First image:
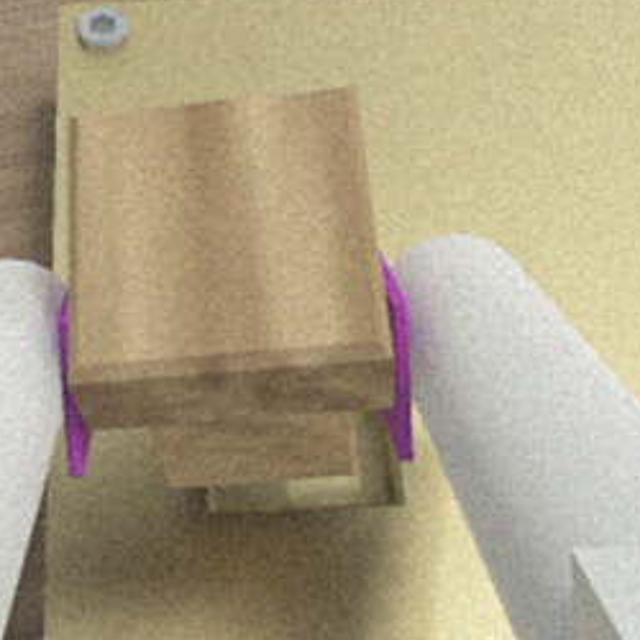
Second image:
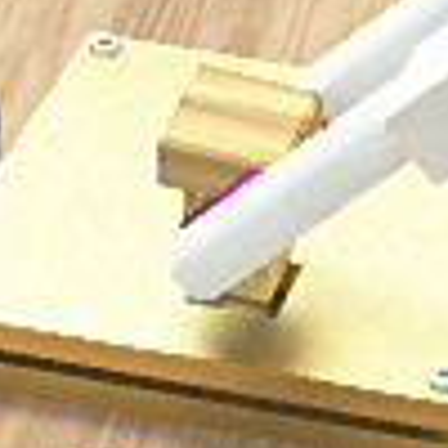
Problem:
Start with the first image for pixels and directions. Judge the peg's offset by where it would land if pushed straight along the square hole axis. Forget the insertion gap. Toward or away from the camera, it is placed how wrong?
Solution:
Too much toward the camera
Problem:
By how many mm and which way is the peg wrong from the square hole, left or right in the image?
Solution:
4.1 mm left
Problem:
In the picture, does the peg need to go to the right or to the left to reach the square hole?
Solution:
It needs to go to the right.
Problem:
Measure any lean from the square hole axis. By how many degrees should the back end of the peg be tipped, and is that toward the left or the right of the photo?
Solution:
5°, toward the right.
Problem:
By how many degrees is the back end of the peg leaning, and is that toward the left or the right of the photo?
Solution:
5°, toward the left.
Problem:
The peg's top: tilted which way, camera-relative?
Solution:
Toward the camera.
